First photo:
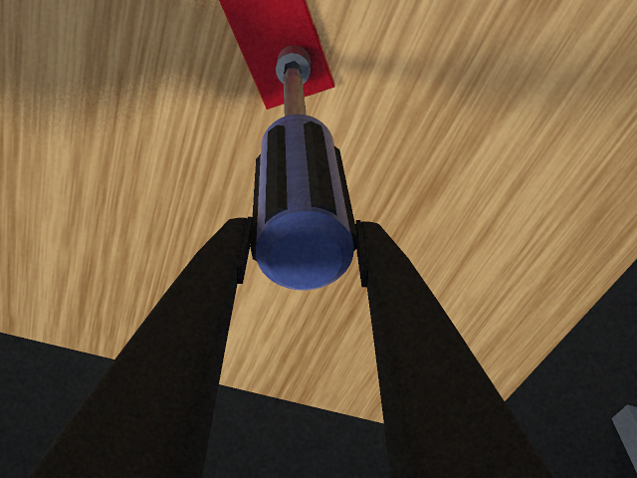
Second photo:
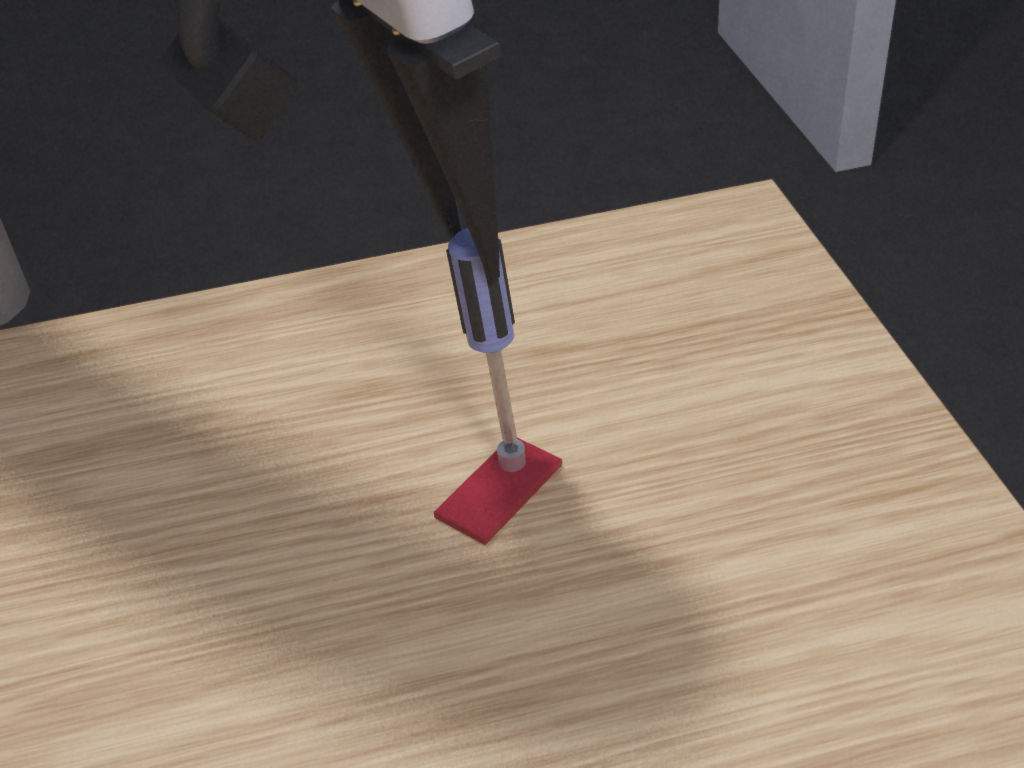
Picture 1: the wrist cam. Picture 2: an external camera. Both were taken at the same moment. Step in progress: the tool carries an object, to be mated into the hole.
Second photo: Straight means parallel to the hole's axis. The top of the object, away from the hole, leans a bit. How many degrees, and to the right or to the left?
3.7° to the left
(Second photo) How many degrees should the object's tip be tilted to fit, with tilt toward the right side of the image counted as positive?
-3.7°
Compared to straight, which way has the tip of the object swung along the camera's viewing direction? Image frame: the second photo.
Toward the camera
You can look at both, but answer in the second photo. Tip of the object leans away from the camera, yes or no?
No
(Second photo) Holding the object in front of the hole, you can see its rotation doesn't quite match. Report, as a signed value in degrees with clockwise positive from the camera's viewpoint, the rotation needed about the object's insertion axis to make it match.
-21.7 degrees
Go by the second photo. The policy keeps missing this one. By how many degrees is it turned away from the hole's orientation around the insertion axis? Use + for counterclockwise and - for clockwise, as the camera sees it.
-21.7°
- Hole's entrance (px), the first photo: (292, 70)
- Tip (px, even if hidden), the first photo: (292, 76)
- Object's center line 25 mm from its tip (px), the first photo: (294, 99)
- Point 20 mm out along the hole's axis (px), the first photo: (290, 89)
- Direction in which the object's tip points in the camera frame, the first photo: [-0.06, -0.58, 0.81]
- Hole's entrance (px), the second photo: (510, 448)
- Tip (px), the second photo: (510, 439)
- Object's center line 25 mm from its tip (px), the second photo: (503, 402)
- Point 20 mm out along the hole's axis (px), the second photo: (508, 420)
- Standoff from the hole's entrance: 6.0 mm
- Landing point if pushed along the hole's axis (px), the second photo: (510, 447)
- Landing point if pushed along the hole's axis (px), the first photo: (293, 70)
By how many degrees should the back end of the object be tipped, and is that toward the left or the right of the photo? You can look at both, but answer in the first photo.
4.1°, toward the left.
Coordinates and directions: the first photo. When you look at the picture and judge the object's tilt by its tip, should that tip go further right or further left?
The tip should go further right.
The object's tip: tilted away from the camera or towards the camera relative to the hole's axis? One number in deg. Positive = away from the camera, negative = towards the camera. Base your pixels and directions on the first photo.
2.4
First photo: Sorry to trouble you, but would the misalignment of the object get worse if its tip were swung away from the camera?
Yes
